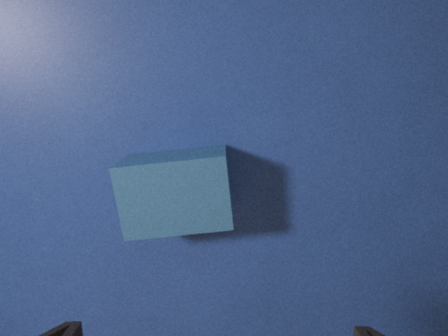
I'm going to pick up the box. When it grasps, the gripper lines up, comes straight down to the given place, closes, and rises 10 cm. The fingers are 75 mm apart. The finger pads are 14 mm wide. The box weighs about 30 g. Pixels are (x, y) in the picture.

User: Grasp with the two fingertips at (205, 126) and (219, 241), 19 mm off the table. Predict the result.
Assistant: It's held firmly, and lifts cleanly.
